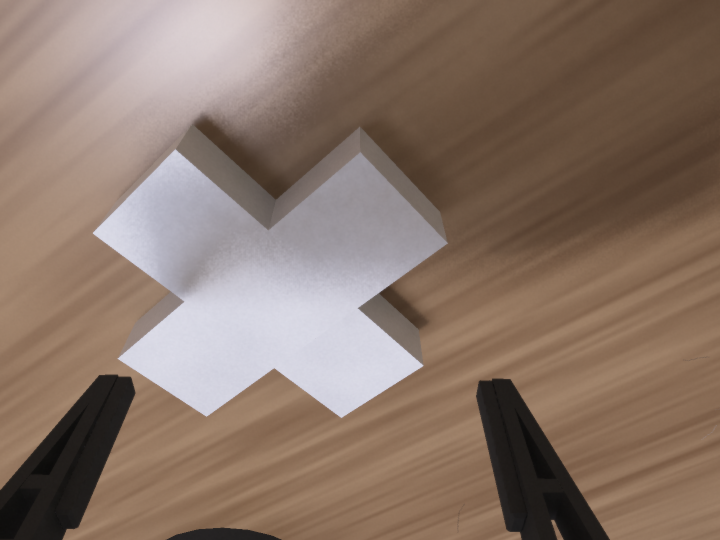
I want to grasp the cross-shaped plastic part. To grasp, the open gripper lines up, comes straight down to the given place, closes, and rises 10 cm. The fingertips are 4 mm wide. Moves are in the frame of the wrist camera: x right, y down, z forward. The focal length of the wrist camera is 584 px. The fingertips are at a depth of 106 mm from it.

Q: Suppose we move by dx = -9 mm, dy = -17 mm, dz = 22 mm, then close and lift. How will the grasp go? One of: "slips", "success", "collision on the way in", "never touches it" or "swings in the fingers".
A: success
